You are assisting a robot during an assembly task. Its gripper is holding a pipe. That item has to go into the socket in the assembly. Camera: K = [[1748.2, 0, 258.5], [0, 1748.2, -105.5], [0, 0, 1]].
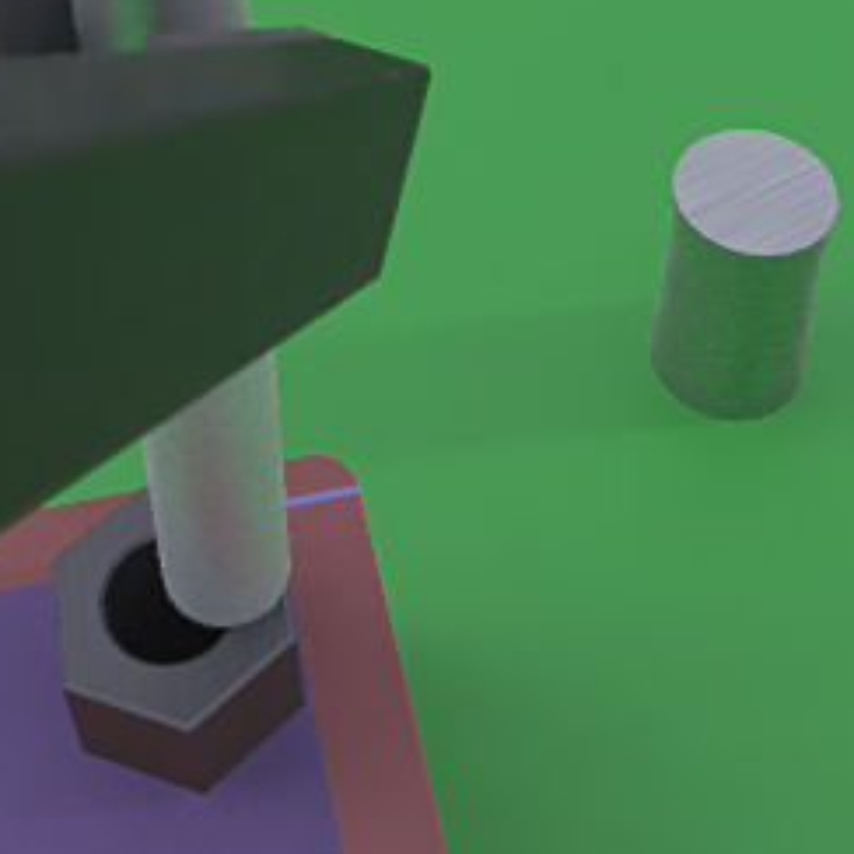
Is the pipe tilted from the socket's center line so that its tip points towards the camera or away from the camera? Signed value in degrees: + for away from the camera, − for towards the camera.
-3
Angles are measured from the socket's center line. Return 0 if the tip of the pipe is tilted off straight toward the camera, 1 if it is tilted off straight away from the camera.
0
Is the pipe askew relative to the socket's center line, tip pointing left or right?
Left
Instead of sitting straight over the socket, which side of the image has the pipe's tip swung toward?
Left
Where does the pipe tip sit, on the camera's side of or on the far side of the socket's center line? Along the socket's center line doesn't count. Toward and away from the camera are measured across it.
Far side
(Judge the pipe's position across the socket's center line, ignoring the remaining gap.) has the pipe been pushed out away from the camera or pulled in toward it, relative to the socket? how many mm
pushed out away from the camera, 1.1 mm
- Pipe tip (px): [226, 566]
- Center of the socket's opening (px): [169, 596]
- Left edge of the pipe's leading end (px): [164, 580]
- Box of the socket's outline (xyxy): [103, 534, 236, 662]
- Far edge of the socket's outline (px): [158, 535]
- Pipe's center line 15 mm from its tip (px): [213, 452]
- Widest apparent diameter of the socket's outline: 136 px
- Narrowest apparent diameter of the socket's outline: 124 px
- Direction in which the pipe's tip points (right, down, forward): [0.05, 0.78, 0.62]
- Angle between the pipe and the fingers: 51 deg
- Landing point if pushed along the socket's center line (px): [227, 568]
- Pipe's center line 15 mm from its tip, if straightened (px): [208, 462]
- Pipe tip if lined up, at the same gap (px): [169, 593]
